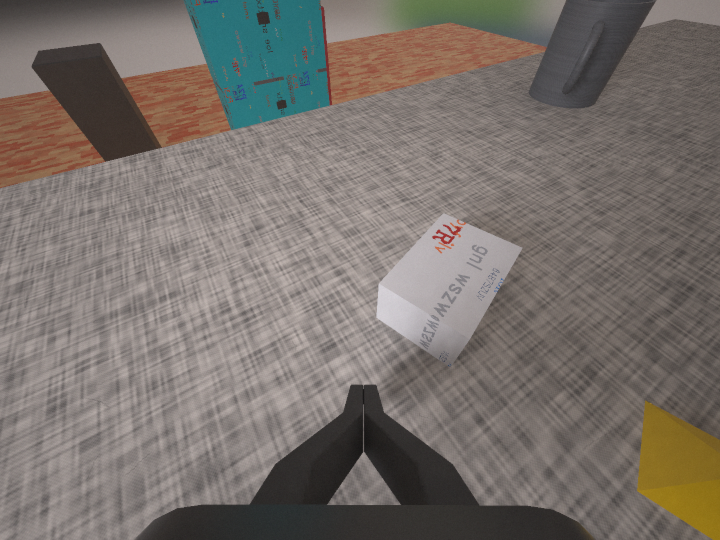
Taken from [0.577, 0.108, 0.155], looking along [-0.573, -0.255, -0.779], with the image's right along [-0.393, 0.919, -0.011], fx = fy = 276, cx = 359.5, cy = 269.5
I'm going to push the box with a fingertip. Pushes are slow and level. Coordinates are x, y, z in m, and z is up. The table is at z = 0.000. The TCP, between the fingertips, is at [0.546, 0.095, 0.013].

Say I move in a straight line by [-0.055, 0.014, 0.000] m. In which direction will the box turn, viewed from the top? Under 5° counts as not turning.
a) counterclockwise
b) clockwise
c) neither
c

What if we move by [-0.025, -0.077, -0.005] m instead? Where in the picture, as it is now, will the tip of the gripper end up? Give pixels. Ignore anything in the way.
[263, 309]

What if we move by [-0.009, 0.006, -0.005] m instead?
[381, 391]

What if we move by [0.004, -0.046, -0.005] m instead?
[280, 374]

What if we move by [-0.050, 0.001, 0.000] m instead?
[399, 316]
